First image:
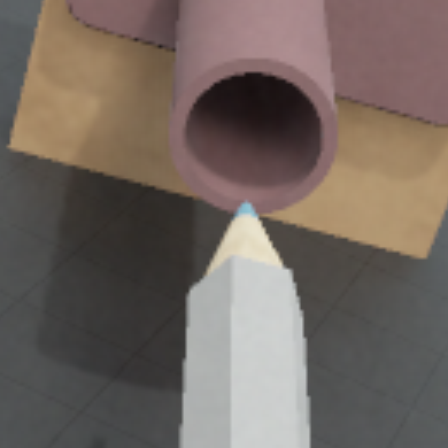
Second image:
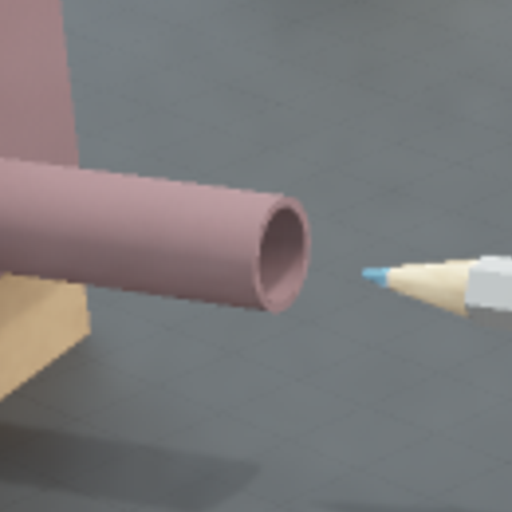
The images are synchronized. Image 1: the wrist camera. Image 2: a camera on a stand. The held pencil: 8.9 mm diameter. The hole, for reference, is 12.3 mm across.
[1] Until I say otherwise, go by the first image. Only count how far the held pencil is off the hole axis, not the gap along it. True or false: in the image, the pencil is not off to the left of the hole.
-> False

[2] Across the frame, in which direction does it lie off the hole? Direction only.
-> left

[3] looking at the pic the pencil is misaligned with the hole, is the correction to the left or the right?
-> to the right

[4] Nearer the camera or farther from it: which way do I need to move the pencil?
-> Nearer the camera.
